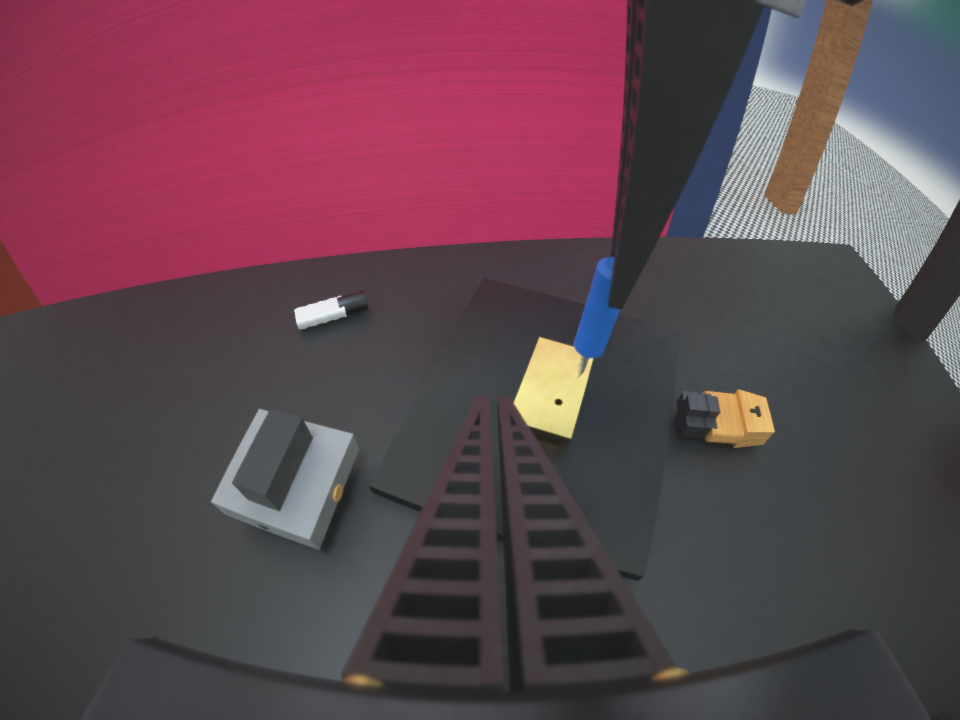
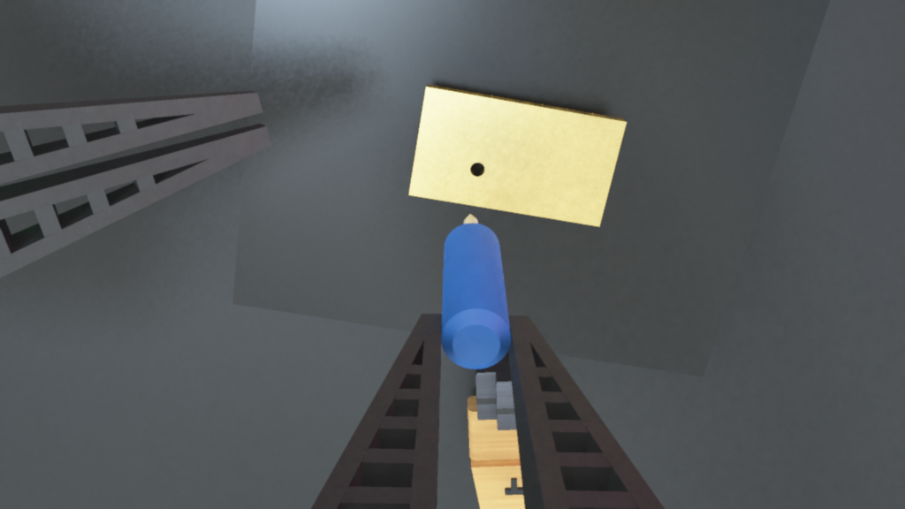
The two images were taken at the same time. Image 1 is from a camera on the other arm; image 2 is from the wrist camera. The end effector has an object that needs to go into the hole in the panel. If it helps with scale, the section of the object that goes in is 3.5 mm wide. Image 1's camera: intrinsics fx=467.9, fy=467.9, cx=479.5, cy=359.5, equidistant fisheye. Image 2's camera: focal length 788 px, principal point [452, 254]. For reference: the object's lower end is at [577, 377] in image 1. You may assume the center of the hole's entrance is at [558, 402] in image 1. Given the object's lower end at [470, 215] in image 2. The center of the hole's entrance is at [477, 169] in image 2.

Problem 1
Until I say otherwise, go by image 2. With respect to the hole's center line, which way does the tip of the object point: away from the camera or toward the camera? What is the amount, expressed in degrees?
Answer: Toward, 3°
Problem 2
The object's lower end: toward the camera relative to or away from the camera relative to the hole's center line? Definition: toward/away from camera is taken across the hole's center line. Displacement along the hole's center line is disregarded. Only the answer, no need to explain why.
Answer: Away
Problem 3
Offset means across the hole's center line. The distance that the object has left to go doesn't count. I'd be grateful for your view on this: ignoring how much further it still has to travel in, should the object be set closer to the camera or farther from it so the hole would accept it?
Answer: closer
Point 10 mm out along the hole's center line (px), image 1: [561, 389]
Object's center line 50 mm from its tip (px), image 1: [608, 289]
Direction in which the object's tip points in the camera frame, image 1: [-0.06, 0.63, 0.77]
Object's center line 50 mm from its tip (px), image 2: [475, 314]
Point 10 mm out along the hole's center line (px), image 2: [478, 180]
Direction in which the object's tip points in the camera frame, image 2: [0.00, -0.42, 0.91]
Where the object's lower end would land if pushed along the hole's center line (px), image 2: [468, 187]
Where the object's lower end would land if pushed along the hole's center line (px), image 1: [568, 407]
